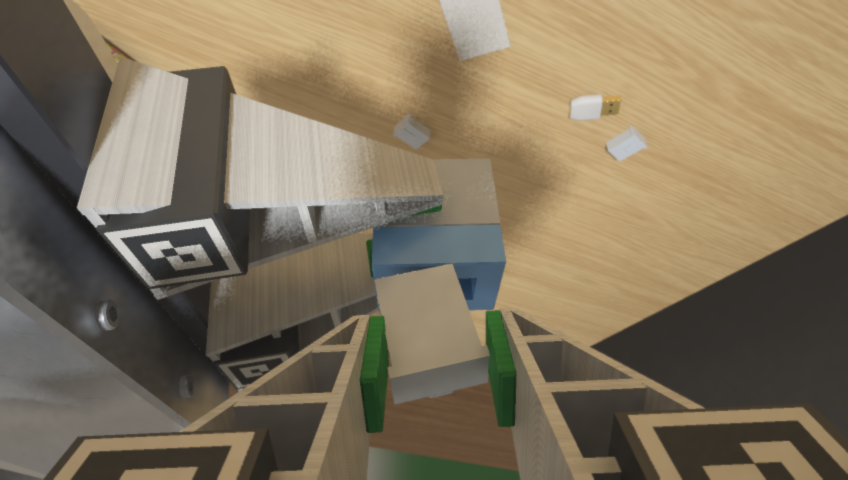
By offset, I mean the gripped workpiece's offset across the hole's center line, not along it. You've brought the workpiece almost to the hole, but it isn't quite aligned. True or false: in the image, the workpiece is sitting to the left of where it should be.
True

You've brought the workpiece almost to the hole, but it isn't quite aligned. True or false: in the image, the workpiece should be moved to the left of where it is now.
False

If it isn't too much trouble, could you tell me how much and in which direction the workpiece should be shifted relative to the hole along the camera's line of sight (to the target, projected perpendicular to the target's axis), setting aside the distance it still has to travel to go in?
7 mm away from the camera

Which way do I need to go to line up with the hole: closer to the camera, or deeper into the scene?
Deeper into the scene.

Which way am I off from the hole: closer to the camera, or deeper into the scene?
Closer to the camera.

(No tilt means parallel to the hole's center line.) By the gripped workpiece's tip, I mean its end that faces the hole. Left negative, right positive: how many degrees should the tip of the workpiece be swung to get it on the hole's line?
11°

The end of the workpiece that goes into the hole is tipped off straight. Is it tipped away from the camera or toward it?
away

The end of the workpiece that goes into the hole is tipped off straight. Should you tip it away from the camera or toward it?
toward

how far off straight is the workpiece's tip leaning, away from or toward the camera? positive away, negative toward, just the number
+8°
